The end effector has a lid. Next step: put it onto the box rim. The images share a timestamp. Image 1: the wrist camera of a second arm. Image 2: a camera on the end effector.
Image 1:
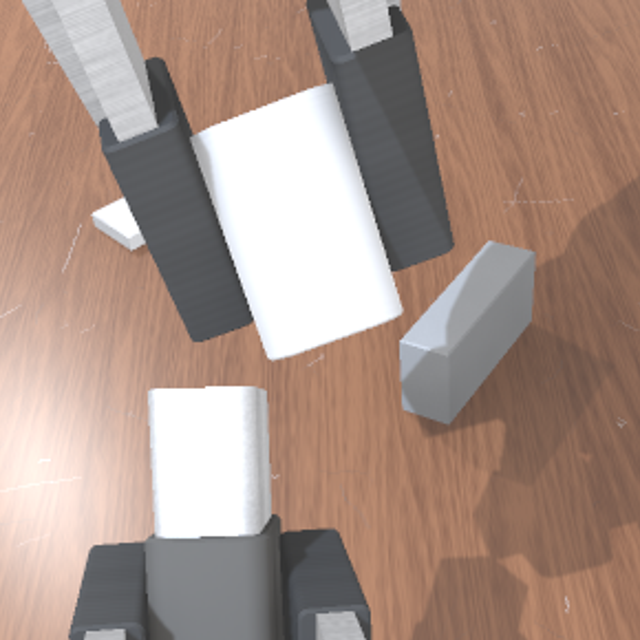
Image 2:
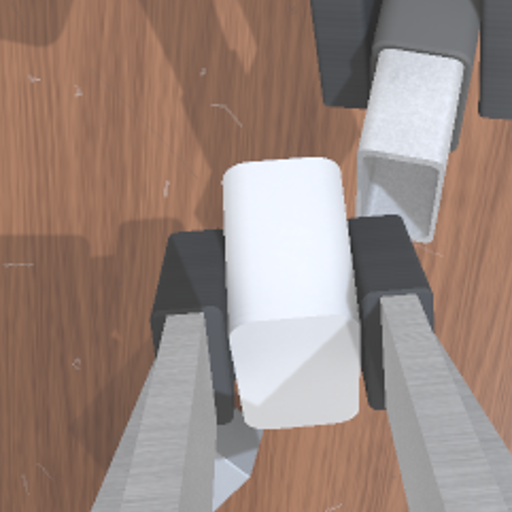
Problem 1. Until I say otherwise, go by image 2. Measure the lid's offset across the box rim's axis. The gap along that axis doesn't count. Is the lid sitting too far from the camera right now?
Yes

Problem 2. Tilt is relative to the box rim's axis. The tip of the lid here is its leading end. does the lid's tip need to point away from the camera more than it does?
no

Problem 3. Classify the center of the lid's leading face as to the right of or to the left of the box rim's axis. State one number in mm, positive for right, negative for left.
-17.7

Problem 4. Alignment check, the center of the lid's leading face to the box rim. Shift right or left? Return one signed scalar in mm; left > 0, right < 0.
-17.7

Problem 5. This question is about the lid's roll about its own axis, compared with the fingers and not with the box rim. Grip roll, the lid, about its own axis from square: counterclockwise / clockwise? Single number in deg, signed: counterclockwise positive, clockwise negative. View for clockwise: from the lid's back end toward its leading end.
0

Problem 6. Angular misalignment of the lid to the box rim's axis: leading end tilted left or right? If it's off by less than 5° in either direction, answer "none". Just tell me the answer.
Left

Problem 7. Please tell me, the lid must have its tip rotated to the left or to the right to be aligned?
To the right.
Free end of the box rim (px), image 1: (212, 390)
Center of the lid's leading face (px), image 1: (332, 326)
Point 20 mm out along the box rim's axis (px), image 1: (206, 250)
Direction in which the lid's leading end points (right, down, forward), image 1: [0.33, 0.90, 0.29]
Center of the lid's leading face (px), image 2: (285, 224)
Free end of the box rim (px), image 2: (397, 199)
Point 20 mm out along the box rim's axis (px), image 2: (376, 305)
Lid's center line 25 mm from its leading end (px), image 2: (296, 352)
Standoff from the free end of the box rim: 8.5 mm
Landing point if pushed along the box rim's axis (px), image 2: (296, 181)
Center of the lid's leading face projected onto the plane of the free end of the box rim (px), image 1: (333, 386)

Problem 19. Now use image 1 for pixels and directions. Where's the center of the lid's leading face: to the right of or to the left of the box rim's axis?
Right

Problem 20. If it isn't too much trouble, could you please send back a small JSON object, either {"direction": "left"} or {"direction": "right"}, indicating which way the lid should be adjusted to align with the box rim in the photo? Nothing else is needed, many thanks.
{"direction": "left"}
